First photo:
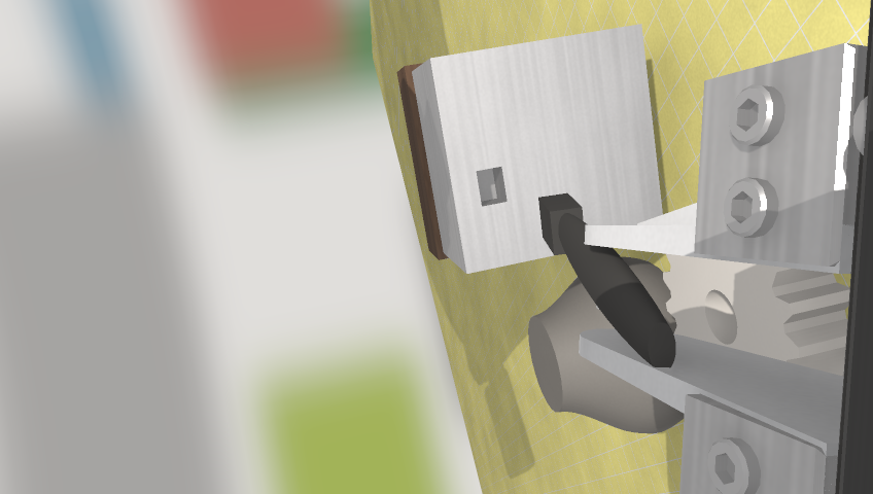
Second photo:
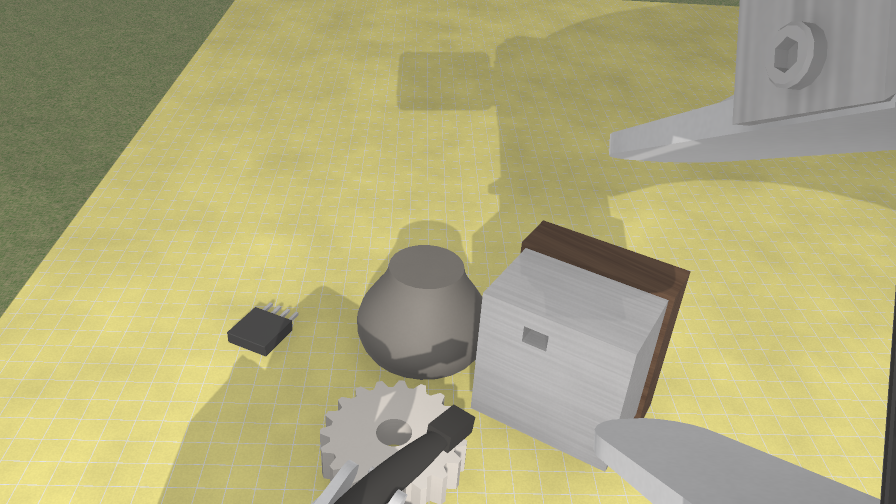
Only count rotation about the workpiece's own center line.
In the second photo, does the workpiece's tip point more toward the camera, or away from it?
away
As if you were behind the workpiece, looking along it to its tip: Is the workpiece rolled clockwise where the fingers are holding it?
no
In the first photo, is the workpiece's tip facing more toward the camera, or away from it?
away
